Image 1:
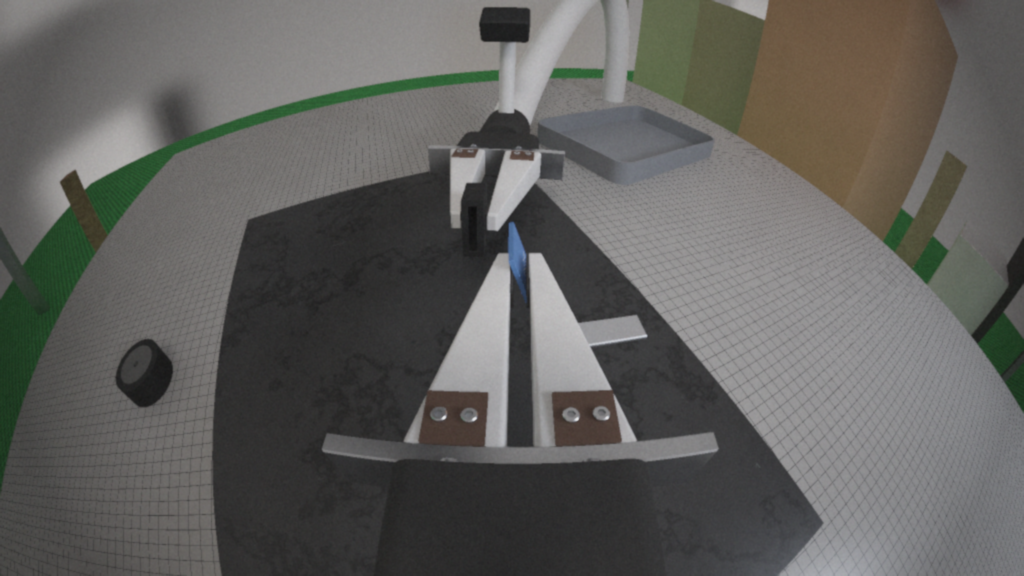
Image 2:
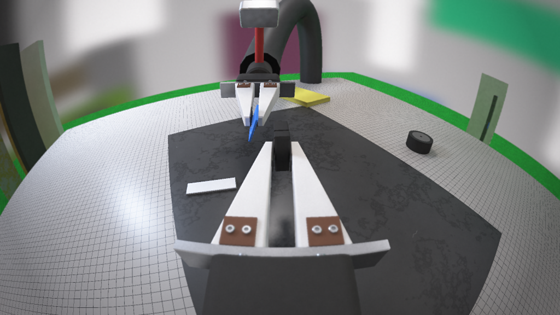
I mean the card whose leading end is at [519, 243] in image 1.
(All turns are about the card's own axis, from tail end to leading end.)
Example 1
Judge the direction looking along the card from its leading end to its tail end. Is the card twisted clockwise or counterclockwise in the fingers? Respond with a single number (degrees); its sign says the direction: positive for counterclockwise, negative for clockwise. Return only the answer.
-18
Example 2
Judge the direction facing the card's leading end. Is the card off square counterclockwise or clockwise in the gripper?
Clockwise
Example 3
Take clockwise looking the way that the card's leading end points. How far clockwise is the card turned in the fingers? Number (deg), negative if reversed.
-18
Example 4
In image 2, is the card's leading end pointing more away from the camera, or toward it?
Toward
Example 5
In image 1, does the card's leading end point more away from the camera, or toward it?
Away
